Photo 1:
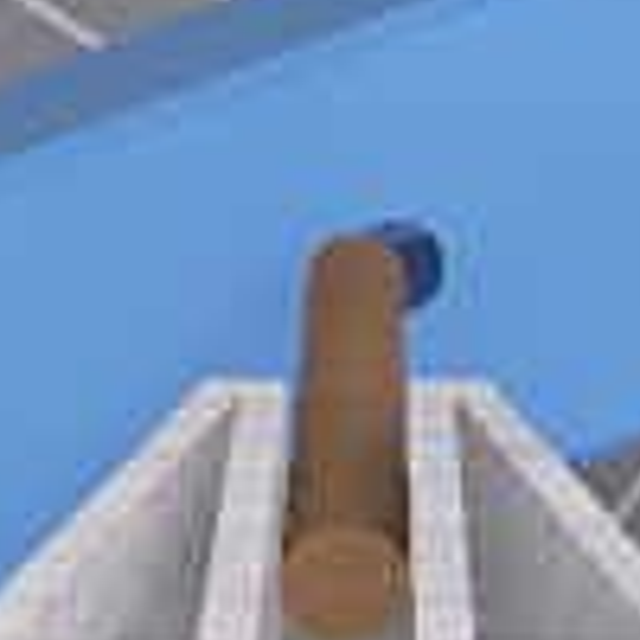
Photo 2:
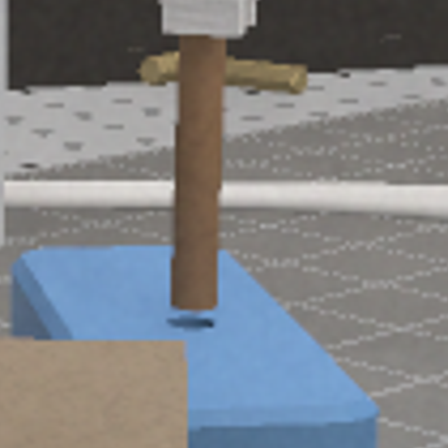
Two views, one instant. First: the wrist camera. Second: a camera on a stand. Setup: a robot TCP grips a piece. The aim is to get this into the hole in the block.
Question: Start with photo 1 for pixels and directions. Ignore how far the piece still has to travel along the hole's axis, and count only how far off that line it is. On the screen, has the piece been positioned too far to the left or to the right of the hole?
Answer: It has been positioned too far to the left.
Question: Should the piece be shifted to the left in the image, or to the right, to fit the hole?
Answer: It should be shifted to the right.
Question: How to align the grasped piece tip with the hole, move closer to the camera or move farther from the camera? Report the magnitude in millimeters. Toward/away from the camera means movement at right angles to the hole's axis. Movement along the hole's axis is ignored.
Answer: 0.1 mm closer
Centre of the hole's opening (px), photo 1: [396, 267]
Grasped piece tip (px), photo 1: [355, 278]
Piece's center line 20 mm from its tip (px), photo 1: [351, 399]
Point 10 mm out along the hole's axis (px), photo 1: [398, 325]
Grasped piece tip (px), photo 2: [193, 305]
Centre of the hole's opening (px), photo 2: [191, 323]
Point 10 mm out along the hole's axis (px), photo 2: [192, 235]
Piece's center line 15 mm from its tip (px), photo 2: [197, 174]
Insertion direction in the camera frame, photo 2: [-0.01, 0.98, 0.22]
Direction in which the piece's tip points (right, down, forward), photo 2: [-0.03, 0.98, 0.22]
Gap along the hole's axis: 1.4 mm
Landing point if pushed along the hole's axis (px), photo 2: [193, 318]
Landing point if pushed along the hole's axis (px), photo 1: [355, 270]
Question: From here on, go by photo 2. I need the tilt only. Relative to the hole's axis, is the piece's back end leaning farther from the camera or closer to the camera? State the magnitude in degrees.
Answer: 0 degrees
